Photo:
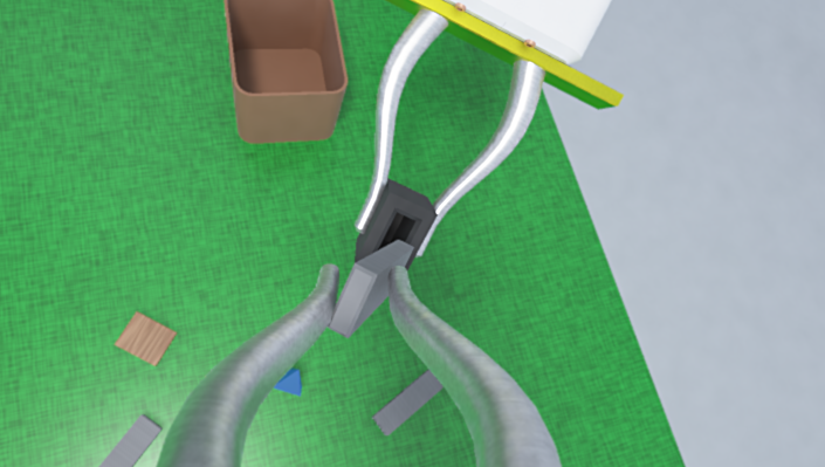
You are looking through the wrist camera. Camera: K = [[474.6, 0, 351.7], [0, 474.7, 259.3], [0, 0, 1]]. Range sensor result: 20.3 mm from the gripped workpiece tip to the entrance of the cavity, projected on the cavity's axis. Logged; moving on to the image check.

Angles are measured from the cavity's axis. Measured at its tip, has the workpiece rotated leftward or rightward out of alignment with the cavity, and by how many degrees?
Rightward, 12°

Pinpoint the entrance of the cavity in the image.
(395, 240)

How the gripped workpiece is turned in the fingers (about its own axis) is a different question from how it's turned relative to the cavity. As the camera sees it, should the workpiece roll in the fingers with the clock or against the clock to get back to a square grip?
against the clock

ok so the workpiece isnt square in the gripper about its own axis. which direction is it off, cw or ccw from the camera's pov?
cw

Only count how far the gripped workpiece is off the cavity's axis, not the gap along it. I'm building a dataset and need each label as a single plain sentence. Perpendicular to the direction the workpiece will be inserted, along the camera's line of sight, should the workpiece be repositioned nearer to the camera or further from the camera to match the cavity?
It should be repositioned nearer to the camera.

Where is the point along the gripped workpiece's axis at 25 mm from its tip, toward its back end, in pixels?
(383, 275)

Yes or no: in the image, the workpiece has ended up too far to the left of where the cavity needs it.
Yes

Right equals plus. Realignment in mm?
1.5 mm

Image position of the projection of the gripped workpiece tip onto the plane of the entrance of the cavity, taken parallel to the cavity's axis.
(393, 250)

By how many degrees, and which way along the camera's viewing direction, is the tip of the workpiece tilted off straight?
13° away from the camera

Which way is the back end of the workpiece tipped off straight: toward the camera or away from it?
The back end is tipped toward the camera.

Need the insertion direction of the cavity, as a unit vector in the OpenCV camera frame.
[0.03, -0.33, 0.94]

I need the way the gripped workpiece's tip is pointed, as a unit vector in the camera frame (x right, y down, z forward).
[0.27, -0.14, 0.95]

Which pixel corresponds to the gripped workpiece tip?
(396, 265)
